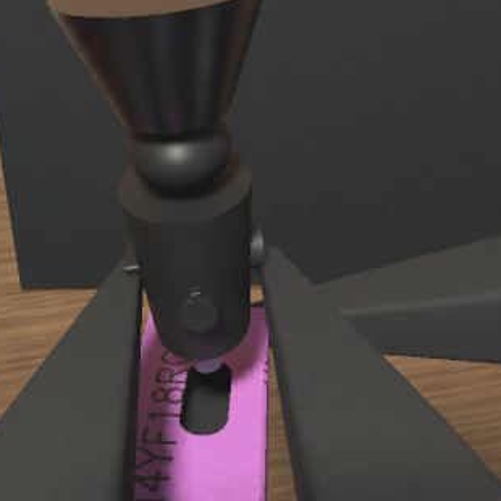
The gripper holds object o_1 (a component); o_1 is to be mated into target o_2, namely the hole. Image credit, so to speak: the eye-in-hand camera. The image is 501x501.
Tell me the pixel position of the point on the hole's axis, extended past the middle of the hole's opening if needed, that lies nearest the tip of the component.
[204, 358]
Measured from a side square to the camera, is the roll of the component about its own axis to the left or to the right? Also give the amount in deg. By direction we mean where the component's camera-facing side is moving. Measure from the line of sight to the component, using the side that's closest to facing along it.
Left, 2°
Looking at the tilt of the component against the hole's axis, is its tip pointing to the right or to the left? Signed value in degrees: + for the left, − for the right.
-4
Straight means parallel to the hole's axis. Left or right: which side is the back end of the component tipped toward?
Left
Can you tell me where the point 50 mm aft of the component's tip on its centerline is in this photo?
[174, 103]
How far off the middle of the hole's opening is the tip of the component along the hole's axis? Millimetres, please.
8.5 mm
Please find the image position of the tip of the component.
[206, 346]
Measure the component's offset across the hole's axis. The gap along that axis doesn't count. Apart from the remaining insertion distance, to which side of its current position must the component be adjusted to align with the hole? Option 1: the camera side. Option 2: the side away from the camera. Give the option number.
1
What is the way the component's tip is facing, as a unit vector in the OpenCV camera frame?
[0.10, 0.93, 0.34]
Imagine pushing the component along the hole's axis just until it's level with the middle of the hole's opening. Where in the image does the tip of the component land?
[208, 382]
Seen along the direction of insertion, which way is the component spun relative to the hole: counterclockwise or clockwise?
It's spun counterclockwise.
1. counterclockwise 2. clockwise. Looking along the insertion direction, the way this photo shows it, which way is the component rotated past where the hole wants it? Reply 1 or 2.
1
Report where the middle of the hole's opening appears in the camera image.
[206, 395]
